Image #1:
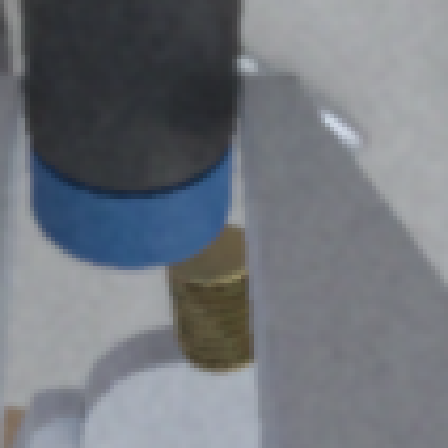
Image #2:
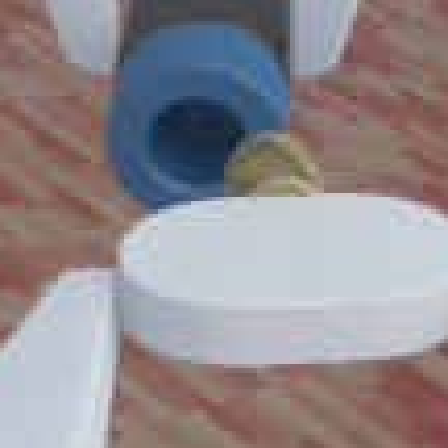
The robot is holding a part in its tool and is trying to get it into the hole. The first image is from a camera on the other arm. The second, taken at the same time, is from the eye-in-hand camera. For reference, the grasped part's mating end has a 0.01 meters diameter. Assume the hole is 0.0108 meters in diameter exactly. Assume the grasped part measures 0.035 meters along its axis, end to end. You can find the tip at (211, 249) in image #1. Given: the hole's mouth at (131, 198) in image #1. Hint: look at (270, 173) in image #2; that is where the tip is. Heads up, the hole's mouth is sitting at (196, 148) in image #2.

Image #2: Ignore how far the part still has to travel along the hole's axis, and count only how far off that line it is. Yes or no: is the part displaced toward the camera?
Yes
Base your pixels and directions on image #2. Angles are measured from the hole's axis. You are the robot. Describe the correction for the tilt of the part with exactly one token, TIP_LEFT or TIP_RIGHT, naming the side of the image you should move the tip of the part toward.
TIP_RIGHT
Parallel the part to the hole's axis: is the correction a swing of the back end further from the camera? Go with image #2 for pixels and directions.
yes
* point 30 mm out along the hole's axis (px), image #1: (131, 390)
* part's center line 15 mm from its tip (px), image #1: (225, 360)
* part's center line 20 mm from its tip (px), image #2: (291, 257)
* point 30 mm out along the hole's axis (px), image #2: (179, 311)
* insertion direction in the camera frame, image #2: [0.01, -0.60, 0.80]
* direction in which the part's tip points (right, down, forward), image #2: [-0.11, -0.47, 0.87]
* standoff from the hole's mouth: 6 mm
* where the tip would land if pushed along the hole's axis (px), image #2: (271, 142)
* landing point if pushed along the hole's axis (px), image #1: (213, 204)
